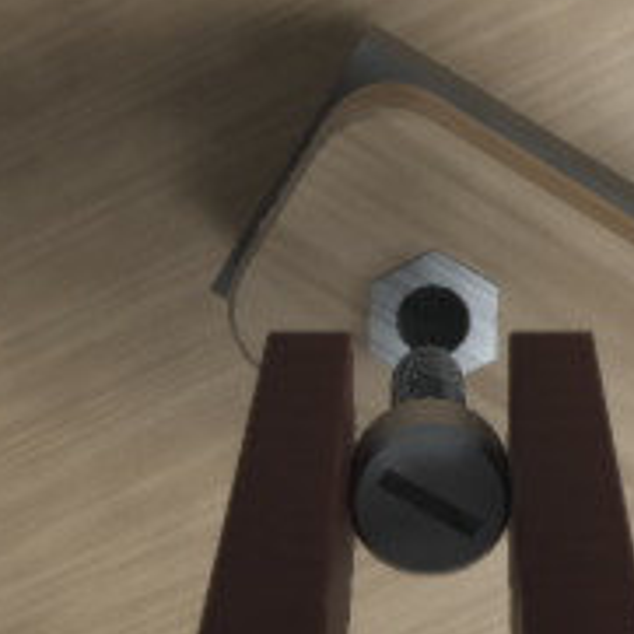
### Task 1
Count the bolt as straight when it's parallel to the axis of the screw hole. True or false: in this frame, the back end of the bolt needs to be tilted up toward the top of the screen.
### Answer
True
